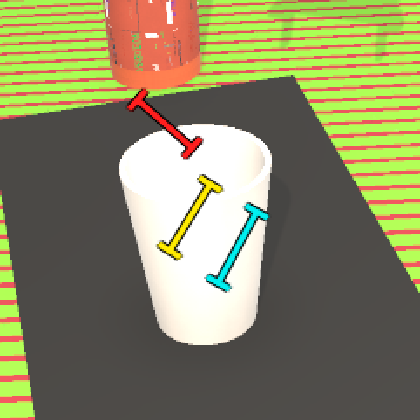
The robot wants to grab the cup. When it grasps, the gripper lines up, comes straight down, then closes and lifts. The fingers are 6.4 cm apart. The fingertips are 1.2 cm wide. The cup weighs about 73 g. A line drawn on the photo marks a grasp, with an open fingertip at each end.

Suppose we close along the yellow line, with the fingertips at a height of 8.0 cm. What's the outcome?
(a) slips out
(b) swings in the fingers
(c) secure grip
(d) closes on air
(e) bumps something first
c
